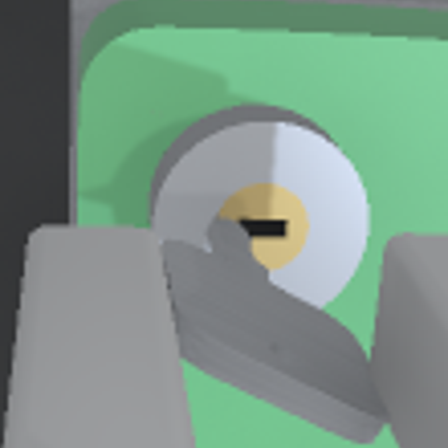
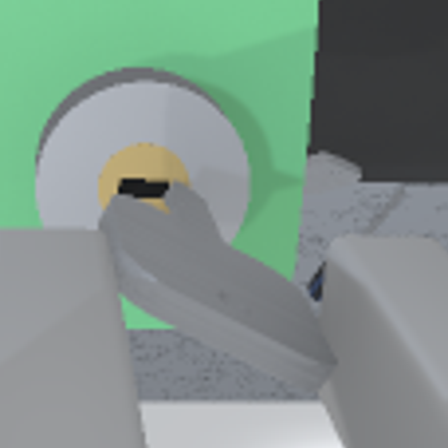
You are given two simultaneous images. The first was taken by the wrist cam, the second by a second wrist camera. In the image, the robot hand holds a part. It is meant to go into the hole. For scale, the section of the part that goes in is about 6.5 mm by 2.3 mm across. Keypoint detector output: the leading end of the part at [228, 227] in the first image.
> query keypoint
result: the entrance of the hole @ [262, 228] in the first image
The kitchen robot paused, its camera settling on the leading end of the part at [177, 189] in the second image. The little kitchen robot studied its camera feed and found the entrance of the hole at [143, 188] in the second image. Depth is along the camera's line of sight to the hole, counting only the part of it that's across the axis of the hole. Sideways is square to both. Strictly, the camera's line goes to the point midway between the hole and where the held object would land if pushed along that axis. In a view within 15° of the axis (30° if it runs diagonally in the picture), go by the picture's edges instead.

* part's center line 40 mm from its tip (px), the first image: [276, 362]
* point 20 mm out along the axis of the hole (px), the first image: [287, 286]
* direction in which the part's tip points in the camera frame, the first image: [0.00, -0.39, 0.92]
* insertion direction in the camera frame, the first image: [0.00, -0.39, 0.92]
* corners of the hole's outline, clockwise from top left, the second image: [119, 178], [169, 179], [168, 198], [118, 197]
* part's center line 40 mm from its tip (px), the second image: [223, 310]
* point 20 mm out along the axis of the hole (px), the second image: [159, 240]
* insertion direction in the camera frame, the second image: [0.00, -0.39, 0.92]
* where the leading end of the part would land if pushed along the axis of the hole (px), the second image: [176, 189]
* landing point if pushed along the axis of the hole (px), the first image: [228, 227]

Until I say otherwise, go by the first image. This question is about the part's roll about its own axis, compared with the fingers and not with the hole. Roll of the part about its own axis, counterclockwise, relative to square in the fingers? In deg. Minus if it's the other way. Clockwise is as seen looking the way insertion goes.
-26

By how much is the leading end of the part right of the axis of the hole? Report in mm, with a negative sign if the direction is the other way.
-4

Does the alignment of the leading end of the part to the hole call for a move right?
yes

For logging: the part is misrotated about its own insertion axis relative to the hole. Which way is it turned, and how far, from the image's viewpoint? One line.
clockwise 26 degrees

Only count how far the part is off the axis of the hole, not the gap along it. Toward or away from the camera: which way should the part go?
Away from the camera

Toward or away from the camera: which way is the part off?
Toward the camera
